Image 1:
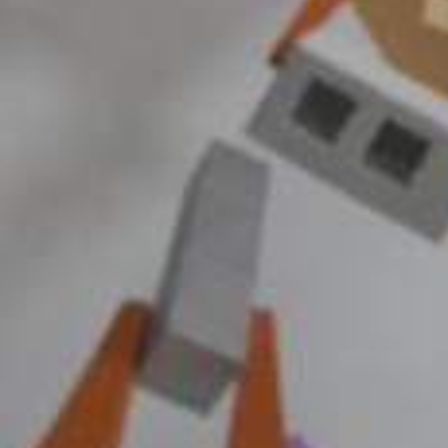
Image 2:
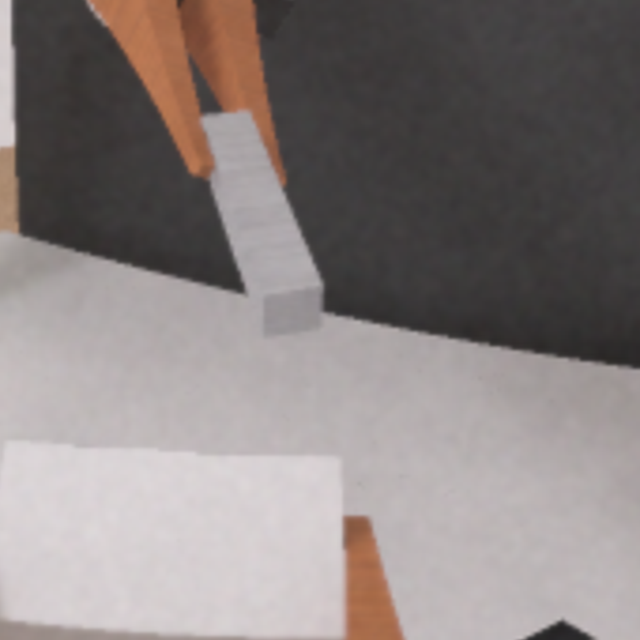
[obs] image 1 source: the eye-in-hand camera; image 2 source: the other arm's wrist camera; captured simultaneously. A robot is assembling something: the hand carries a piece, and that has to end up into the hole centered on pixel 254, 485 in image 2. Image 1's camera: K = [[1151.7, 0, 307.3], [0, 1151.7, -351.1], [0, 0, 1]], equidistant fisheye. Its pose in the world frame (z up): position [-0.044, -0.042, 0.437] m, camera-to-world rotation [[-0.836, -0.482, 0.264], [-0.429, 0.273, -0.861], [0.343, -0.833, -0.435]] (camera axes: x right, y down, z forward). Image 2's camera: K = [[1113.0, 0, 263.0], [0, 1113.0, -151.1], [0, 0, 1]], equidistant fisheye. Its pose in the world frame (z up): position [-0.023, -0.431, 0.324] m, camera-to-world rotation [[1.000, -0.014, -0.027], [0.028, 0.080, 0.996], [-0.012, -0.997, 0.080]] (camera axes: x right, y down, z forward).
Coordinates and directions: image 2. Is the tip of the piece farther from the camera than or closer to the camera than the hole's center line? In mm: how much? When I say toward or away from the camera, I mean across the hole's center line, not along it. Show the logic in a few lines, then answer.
Image 2: leading end at (292, 312), hole at (254, 485)
Image 1: leading end at (228, 174), hole at (321, 111)
Let g be the gap along the axis, d the offset away from image 2's camera, and s the offset to the right in image 2
s ≈ 7.0 mm
In image 2 it looks 38.4 mm out along the axis: 0.88 g - 0.48 d + 0.01 s = 38.4
In image 1 it looks 23.5 mm out along the axis: 0.23 g + 0.95 d + 0.22 s = 23.5
Solving: g = 49.6 mm, d = 11.1 mm
Final answer: Farther, 11.1 mm

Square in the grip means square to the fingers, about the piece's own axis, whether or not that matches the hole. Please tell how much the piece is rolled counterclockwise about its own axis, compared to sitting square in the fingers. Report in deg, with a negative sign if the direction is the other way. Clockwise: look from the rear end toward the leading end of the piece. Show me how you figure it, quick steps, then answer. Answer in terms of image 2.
Across its leading end, its midline runs from (262, 317) to (321, 307)
Square in the fingers, that would run from (266, 307) to (318, 317)
So it's rolled about 27° clockwise
Final answer: -27

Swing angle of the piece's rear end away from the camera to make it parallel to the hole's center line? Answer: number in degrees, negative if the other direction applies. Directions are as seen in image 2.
-9

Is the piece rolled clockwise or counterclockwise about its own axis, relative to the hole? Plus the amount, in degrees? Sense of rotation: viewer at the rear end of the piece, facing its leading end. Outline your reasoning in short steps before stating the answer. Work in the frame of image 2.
Across its leading end, its midline runs from (262, 317) to (321, 307)
Matched to the hole, that would run from (262, 317) to (321, 307)
So it's rolled about 0°
Final answer: 0°

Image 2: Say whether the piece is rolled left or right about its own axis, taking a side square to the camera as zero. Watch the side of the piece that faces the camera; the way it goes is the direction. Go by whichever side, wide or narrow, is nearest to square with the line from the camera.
Right
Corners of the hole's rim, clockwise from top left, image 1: (311, 74), (359, 102), (331, 147), (284, 120)
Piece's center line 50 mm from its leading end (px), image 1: (202, 302)
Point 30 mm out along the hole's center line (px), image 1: (300, 132)
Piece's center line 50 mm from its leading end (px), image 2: (242, 180)
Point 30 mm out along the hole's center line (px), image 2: (258, 355)
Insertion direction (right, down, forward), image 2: [-0.02, 0.48, -0.88]
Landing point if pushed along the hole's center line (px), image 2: (292, 512)
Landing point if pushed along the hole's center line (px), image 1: (275, 133)

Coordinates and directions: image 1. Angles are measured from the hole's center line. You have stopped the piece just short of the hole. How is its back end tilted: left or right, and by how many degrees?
Right, 8°

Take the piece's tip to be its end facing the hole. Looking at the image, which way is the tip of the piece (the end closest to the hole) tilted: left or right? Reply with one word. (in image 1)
left

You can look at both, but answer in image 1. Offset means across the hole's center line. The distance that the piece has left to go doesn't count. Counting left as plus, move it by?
-11.8 mm

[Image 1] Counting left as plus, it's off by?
11.8 mm
